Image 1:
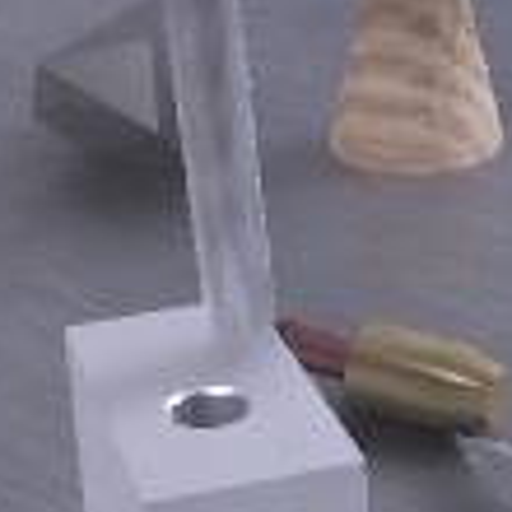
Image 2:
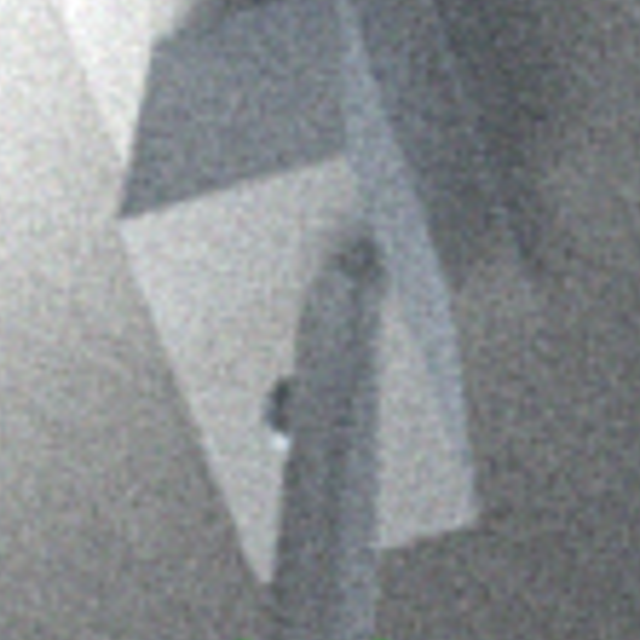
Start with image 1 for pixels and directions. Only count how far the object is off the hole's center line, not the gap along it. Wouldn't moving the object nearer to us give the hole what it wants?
Yes
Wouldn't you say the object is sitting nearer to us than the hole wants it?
No
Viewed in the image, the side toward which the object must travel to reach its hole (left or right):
Left
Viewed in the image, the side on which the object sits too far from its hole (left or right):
Right
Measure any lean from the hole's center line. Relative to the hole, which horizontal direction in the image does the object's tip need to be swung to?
Left
